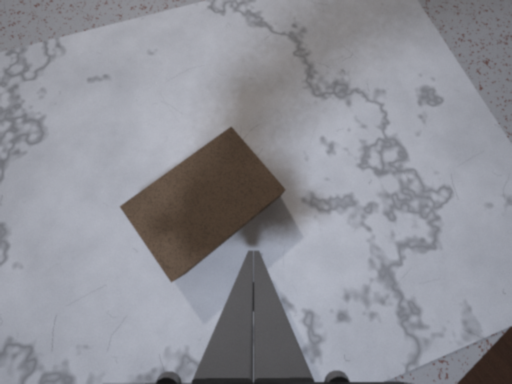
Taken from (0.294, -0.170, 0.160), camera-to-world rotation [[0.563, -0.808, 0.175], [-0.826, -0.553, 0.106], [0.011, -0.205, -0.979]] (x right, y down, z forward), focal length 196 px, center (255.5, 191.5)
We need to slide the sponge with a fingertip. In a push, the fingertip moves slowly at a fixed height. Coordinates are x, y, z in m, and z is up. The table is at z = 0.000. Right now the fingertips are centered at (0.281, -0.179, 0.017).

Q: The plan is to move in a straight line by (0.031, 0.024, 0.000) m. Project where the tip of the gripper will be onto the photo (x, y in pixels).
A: (249, 200)

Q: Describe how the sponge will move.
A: It slides, and turns counterclockwise by about 15° (seen from above).

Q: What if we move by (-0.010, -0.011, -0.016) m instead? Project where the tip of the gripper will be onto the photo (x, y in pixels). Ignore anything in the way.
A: (258, 272)

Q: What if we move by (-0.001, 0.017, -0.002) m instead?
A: (232, 242)

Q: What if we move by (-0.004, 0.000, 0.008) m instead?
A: (250, 262)
